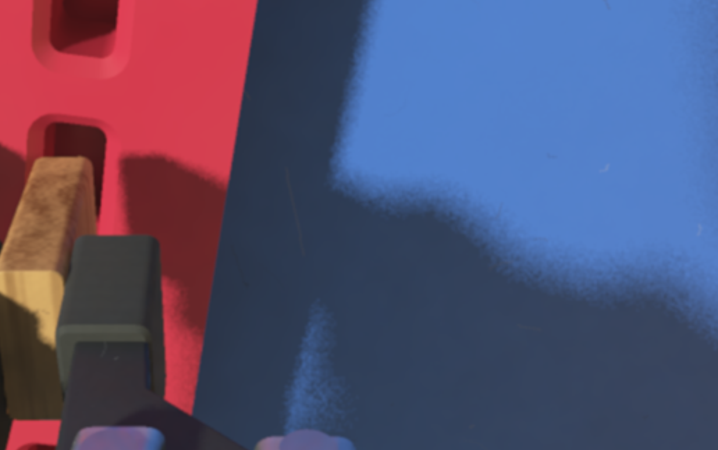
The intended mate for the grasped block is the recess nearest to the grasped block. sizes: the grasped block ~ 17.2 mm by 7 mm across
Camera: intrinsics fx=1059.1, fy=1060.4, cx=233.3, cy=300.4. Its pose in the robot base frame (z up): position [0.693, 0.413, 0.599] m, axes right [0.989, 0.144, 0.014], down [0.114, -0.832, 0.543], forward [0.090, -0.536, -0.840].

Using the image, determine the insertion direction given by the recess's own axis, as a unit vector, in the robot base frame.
[0.00, 0.00, -1.00]
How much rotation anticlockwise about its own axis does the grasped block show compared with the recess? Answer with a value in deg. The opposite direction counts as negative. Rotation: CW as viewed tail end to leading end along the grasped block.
8.3
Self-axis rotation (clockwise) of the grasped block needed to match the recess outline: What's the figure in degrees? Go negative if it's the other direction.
8.3
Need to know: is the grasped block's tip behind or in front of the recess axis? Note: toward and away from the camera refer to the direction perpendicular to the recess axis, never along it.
in front
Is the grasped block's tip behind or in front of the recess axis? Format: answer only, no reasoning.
in front
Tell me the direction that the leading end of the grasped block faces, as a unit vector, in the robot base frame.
[0.00, -0.08, -1.00]
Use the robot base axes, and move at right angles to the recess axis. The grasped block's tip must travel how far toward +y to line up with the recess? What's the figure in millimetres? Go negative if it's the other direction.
-3
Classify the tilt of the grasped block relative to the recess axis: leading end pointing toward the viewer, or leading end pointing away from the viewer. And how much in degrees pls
away, 4.4°
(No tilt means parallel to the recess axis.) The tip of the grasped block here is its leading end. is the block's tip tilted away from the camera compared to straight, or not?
yes
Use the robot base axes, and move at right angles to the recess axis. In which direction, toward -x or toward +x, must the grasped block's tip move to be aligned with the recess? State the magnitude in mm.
-x, 1 mm
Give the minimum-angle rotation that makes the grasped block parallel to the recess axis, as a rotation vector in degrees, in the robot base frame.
[4, 0, 0]
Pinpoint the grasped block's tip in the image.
(68, 222)
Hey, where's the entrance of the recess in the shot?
(70, 193)
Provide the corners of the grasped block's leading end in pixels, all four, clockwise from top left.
(33, 157), (91, 156), (100, 283), (45, 284)
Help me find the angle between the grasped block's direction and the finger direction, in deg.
8.3°
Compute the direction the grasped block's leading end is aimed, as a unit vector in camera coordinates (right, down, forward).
[-0.03, -0.48, 0.88]
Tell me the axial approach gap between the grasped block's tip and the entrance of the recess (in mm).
13 mm
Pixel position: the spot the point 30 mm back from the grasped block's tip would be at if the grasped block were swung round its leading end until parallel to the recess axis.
(32, 367)
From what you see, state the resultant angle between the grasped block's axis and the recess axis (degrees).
4.4°
